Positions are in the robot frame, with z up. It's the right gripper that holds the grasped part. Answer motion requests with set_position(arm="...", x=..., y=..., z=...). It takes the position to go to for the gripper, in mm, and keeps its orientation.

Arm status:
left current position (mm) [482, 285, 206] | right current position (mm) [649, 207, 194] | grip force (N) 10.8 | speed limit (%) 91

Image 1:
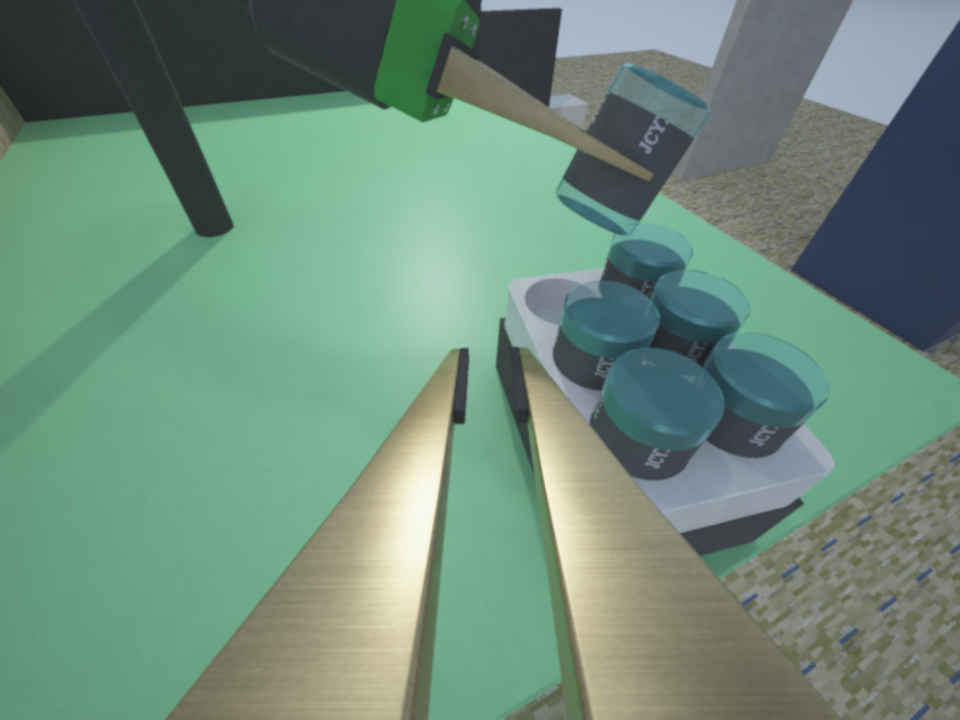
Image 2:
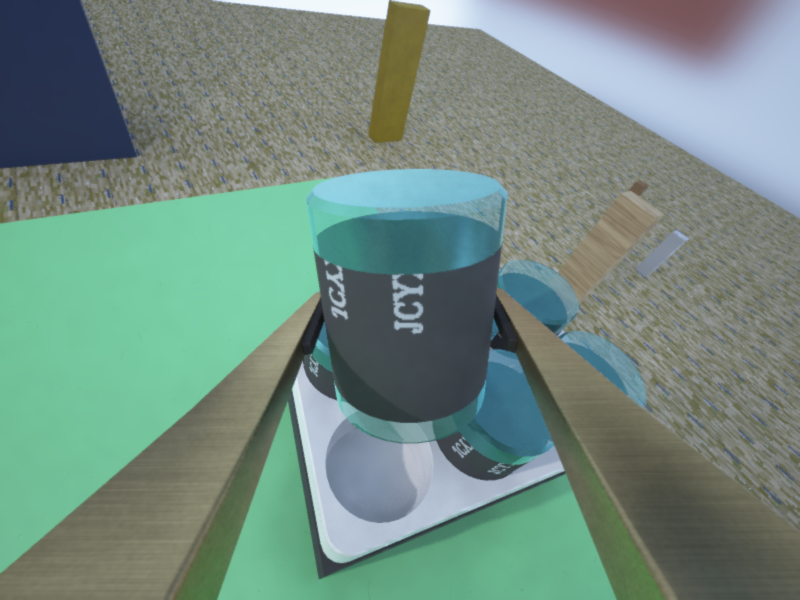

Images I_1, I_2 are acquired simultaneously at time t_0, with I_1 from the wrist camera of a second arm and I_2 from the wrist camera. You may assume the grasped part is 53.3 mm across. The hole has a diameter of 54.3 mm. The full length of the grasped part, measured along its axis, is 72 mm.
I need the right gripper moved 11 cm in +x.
set_position(arm="right", x=759, y=207, z=194)
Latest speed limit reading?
91%
